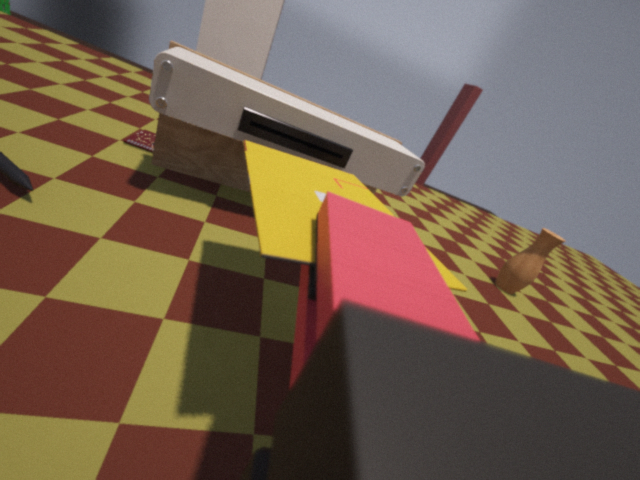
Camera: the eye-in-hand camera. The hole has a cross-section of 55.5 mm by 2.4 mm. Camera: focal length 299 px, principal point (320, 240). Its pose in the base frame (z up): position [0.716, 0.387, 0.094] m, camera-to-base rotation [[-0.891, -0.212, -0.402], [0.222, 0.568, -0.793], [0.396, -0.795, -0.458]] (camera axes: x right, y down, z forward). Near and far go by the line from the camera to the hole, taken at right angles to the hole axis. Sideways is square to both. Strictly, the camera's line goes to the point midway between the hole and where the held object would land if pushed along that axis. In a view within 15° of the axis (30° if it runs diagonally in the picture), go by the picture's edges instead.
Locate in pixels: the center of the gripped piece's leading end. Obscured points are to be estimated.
(302, 159)

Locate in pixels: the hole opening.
(299, 141)

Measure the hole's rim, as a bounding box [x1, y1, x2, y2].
[249, 120, 343, 159]

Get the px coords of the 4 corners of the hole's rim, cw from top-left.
(250, 120), (343, 155), (341, 159), (249, 124)

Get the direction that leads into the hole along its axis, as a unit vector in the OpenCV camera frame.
[-0.22, -0.57, 0.79]

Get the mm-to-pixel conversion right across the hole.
1.8

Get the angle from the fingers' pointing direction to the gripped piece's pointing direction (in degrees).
15 deg

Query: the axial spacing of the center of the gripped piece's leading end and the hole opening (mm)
35 mm

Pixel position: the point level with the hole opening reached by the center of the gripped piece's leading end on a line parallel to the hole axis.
(291, 137)

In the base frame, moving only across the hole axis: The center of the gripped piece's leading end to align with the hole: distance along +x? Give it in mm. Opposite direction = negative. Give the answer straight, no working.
-5

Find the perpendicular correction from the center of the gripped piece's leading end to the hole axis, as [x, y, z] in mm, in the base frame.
[-4.9, 0.0, -0.5]

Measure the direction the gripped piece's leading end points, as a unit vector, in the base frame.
[0.00, -1.00, -0.06]

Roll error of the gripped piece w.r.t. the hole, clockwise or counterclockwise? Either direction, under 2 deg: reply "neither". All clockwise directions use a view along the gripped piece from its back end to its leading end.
neither

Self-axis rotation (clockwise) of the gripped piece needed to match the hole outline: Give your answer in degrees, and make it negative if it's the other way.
2

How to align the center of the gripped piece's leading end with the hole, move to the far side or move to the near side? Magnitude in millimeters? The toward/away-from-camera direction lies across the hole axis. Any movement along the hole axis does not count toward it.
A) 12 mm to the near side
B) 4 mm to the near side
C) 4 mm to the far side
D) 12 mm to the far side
C

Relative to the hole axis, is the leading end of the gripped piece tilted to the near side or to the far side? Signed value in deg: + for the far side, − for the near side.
2

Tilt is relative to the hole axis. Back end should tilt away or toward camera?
away

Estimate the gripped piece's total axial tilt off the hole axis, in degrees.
3 deg
